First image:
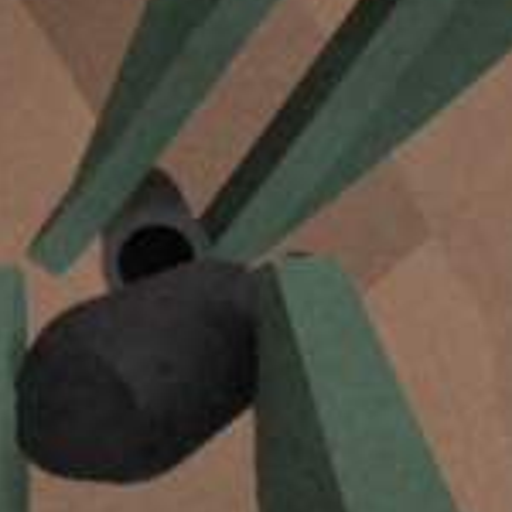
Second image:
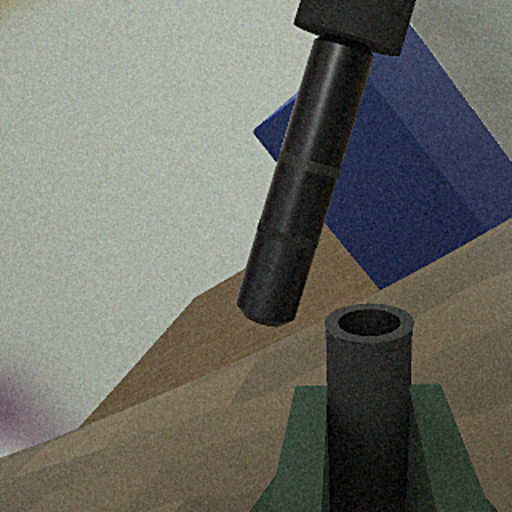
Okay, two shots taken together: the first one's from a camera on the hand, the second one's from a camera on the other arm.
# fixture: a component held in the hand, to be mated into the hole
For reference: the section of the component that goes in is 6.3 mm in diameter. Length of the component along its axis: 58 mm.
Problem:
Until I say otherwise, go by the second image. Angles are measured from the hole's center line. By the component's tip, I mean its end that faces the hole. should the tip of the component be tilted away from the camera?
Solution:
yes

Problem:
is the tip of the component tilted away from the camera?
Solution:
no

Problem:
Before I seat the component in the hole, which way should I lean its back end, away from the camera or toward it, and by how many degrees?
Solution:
Toward the camera, by 9 degrees.

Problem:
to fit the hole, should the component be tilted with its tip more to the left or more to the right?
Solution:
right

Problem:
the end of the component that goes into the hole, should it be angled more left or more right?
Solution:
right

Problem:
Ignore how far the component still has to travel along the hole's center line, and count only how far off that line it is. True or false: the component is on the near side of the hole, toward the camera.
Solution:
True

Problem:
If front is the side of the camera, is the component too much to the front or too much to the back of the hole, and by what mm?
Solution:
Too much to the front, 5.5 mm.

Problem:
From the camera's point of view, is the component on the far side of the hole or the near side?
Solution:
The near side

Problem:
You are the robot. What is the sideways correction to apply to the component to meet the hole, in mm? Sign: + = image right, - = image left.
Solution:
+11.4 mm

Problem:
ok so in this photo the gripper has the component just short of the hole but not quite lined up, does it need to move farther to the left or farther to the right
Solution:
farther to the right
